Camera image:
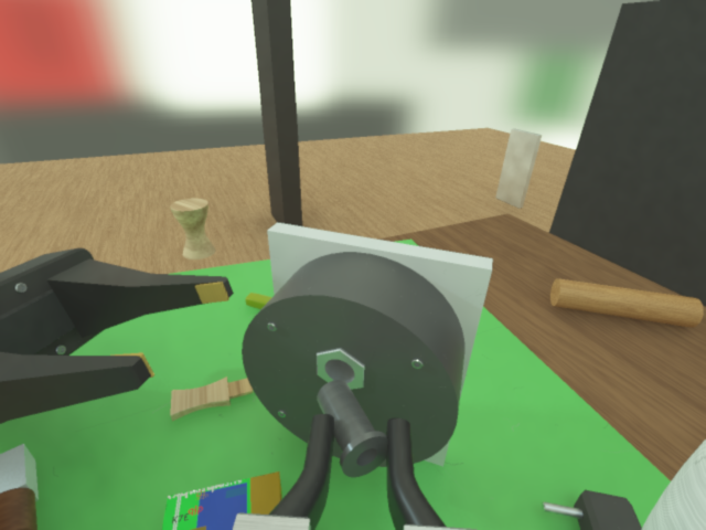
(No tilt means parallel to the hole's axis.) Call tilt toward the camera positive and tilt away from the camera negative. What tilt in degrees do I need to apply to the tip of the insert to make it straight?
+20°
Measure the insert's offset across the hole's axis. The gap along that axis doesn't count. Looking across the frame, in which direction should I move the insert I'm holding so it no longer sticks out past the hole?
To the left.
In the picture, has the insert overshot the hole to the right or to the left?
It has overshot to the right.
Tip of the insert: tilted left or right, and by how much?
Left by 40°
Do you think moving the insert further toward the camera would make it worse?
Yes
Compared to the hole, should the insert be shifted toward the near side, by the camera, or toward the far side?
Toward the far side, 1 mm.
